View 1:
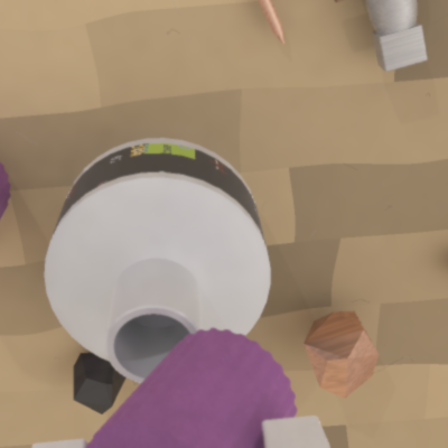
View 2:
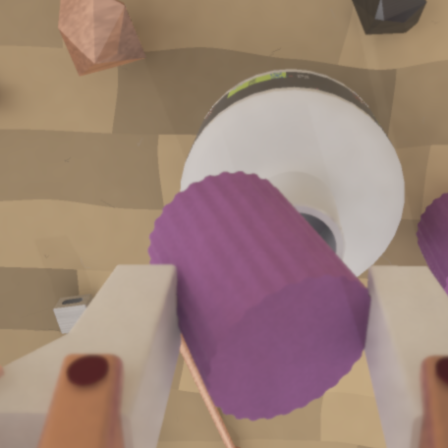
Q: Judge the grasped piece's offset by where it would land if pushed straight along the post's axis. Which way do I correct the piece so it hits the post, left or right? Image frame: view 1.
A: left

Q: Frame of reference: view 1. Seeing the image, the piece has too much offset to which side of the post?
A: The right

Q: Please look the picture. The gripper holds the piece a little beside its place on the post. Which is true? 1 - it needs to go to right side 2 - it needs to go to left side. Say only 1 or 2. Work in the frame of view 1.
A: 2

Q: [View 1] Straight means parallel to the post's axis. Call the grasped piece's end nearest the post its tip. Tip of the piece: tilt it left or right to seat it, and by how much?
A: Left by 27°

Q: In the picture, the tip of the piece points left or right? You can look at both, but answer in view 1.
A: right

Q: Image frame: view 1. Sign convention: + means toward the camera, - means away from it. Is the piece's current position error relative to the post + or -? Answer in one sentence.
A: The error is -.

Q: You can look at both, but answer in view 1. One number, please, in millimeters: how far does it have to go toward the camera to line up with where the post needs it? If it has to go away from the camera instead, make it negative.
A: +5.5 mm

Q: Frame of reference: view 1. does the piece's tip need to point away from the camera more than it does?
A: no
